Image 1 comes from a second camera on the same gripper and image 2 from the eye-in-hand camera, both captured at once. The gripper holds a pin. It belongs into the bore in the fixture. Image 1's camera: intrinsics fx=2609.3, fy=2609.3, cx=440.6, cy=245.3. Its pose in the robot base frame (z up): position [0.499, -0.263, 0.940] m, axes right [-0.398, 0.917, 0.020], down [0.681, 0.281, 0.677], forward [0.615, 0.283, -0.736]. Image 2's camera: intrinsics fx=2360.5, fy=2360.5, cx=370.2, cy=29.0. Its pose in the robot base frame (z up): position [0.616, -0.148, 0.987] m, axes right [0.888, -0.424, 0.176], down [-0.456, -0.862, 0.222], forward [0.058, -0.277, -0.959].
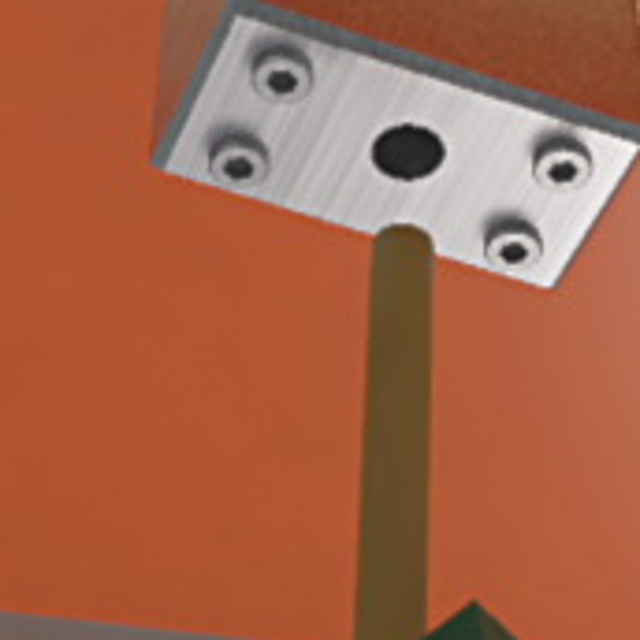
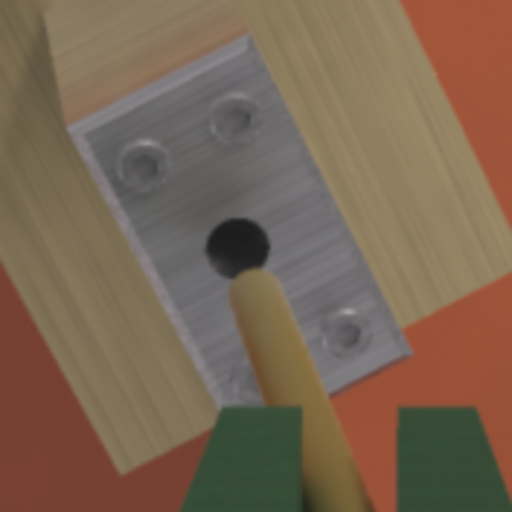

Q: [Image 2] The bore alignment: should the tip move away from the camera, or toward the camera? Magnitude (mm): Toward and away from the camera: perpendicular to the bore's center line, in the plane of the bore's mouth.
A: Toward, 0.6 mm

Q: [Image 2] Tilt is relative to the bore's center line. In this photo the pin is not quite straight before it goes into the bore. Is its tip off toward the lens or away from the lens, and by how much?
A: Toward the lens, 2°
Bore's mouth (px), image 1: (407, 152)
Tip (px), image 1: (402, 244)
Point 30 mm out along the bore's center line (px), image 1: (412, 462)
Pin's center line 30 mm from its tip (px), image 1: (391, 576)
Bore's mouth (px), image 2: (237, 248)
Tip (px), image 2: (254, 294)
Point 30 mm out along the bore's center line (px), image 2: (288, 378)
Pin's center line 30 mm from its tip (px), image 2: (316, 453)
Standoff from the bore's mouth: 10.1 mm
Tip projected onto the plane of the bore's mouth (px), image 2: (239, 255)
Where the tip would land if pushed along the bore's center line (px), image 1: (401, 149)

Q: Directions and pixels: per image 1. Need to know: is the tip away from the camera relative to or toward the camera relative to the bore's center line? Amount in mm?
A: Toward, 0.3 mm
